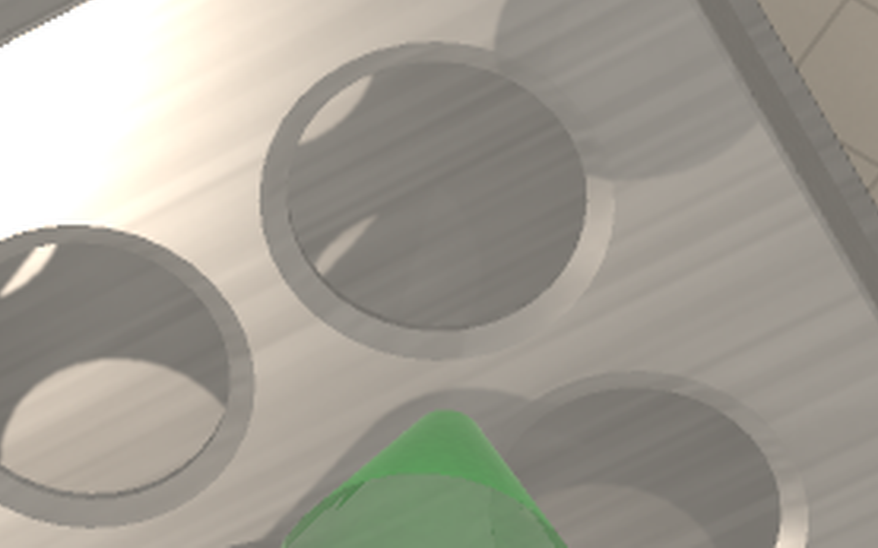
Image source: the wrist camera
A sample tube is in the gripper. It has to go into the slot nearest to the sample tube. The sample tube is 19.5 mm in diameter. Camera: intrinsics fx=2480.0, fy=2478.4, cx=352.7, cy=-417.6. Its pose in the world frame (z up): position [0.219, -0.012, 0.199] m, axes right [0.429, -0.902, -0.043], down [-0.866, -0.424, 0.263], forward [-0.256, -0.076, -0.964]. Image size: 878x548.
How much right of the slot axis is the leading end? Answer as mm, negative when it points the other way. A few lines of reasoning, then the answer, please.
Leading end at [447, 442], slot at [436, 204]
Gap along the axis ≈ 21.3 mm
Pushed straight in, it lands at [448, 271]
Its miss has a component of 13.7 px right
Scale that way ≈ 13.49 px/mm
Offset = 13.7 / 13.49 = 1.0 mm
Answer: 1.0
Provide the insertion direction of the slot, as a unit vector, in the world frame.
[0.00, 0.00, -1.00]
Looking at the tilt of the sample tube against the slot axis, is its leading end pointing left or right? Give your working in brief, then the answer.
Leading end at [447, 442]
10 mm back along its center line: [437, 536]
If it were straight, that would be at [446, 537]
The difference has a component of 9.1 px left
At about 16.06 px/mm, that's 9.1 / 16.06 = 0.6 mm
Its tail end leans asin(0.6 / 10) = 3° that way, so its leading end points right
Answer: right
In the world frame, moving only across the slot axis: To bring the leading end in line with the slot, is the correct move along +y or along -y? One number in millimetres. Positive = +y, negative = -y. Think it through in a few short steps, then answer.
Move right ≈ -1.0 mm, along [0.43, -0.91, 0.00]
Move farther from the camera ≈ -5.6 mm, along [-0.91, -0.43, 0.00]
y: -1.0 × -0.91 + -5.6 × -0.43 = 3.3 mm
Answer: 3.3
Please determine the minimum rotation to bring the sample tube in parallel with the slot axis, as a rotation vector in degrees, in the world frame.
[3, 1, 0]
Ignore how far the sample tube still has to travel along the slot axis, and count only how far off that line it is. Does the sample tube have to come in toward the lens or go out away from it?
in
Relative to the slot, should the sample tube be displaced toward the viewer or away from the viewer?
Toward the viewer
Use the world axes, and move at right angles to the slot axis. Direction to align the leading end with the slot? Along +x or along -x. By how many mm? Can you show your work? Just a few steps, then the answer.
Move right ≈ -1.0 mm, along [0.43, -0.91, 0.00]
Move farther from the camera ≈ -5.6 mm, along [-0.91, -0.43, 0.00]
x: -1.0 × 0.43 + -5.6 × -0.91 = 4.7 mm
Answer: +x, 4.7 mm
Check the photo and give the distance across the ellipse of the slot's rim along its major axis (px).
301 px
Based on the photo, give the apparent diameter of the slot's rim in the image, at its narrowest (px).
268 px
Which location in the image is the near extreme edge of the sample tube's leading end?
[447, 409]
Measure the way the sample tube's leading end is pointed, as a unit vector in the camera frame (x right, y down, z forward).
[0.10, -0.26, 0.96]
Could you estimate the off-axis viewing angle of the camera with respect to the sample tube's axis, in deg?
34°
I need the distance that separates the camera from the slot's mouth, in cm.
18.9 cm
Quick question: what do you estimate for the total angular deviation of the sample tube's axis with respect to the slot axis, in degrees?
3°
